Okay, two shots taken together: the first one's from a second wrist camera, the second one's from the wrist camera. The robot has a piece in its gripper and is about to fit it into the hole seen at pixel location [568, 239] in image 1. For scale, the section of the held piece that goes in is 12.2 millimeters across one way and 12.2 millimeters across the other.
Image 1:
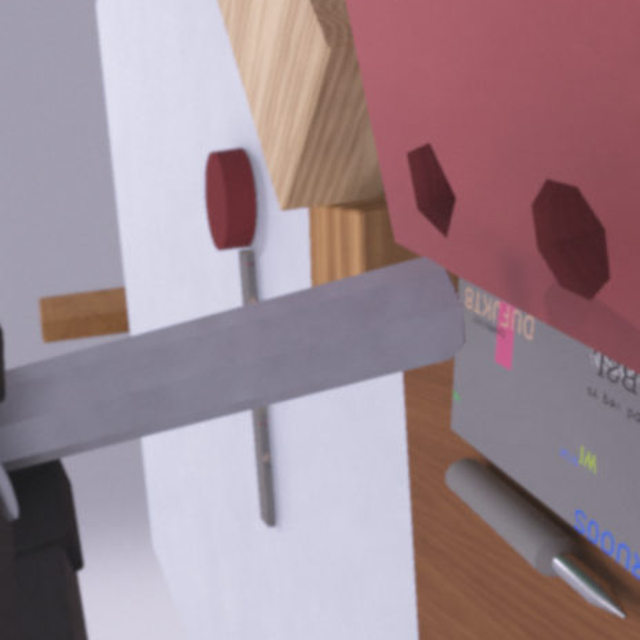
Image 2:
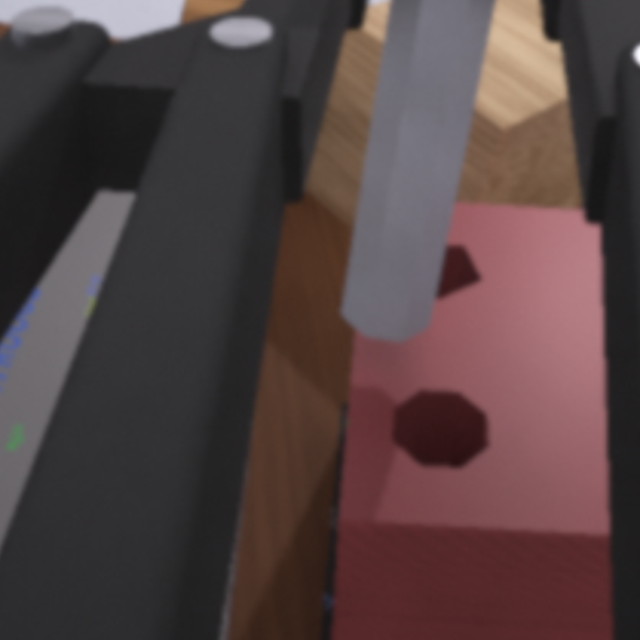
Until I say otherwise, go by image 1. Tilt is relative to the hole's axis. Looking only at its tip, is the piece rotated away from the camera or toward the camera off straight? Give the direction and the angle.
Away from the camera, 2°

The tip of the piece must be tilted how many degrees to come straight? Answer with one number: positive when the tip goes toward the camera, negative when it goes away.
+2°

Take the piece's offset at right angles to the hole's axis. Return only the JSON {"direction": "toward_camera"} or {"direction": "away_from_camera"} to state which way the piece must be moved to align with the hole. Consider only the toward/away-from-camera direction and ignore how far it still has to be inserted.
{"direction": "toward_camera"}

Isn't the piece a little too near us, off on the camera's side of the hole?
No

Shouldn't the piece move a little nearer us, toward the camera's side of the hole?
Yes

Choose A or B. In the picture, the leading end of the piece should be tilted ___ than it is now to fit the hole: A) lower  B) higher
B

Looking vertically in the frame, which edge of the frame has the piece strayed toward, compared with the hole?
The bottom edge
